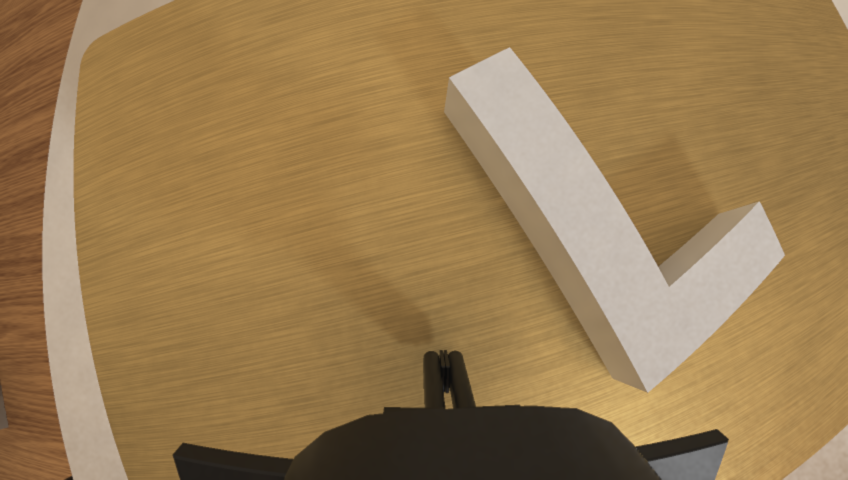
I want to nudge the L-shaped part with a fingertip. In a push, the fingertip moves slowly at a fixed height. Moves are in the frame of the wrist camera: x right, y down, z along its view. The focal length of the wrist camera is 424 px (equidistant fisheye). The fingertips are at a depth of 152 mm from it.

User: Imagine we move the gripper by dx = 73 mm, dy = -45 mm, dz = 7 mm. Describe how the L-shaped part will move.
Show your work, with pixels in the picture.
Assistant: The push goes from [442, 362] to [621, 239].
In the picture, it goes mostly right.
The center of mass is at [623, 239]. Projected to the push's height, it's at [618, 240].
The push's line passes through the center of mass.
Pushing right, through the center of mass, slides it with almost no turn.
Answer: It slides along with almost no turn.

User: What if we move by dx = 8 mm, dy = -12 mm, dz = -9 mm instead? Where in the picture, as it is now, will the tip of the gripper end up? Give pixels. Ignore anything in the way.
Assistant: [466, 336]
